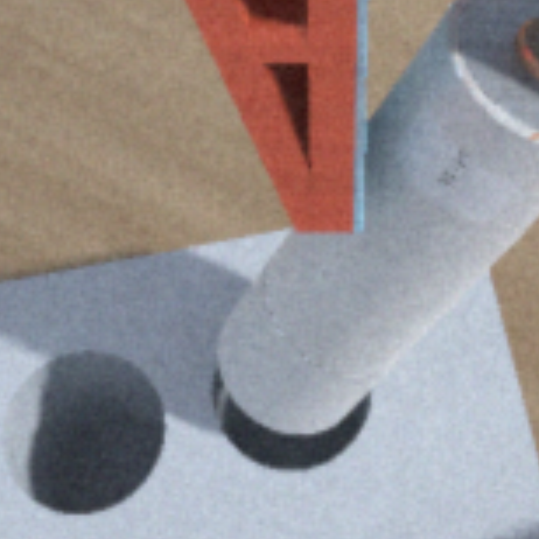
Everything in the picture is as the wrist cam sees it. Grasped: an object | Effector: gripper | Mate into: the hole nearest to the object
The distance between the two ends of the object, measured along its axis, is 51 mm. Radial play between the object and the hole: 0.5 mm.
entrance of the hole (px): [291, 389]
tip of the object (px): [288, 363]
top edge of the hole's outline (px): [292, 311]
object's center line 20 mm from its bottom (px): [371, 264]
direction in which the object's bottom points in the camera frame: [-0.37, 0.57, 0.74]
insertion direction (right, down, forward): [-0.01, 0.44, 0.90]
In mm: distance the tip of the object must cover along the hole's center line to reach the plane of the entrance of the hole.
Hard to tell from nearly end-on: about 1 to 15 mm. A look from the side would help.
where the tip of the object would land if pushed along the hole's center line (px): [289, 370]
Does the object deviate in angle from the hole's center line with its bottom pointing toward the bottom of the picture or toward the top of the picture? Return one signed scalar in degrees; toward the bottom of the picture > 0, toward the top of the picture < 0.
11
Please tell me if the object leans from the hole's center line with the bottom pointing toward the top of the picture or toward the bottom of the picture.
down
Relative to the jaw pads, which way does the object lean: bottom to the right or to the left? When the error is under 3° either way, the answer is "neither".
left
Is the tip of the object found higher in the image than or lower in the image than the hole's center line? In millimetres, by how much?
2 mm higher
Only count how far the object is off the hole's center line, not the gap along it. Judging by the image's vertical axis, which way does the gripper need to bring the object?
Down
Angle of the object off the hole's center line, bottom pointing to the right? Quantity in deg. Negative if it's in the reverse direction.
-21
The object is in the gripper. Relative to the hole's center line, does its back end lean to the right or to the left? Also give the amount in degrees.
21° right
